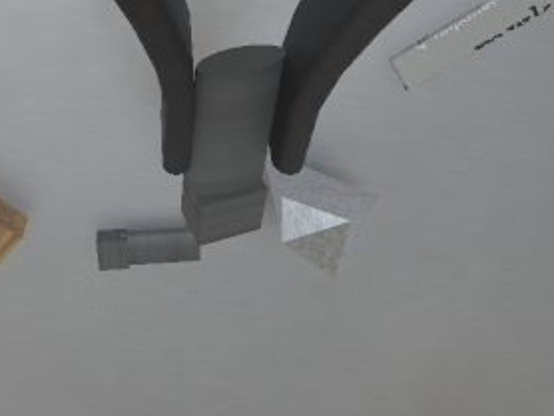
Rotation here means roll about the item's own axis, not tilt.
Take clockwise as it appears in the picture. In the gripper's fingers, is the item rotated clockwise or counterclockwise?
counterclockwise

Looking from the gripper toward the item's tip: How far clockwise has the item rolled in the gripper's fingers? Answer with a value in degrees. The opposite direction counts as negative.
-19

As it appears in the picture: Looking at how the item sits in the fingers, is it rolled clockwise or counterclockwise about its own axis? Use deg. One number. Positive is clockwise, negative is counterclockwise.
-19
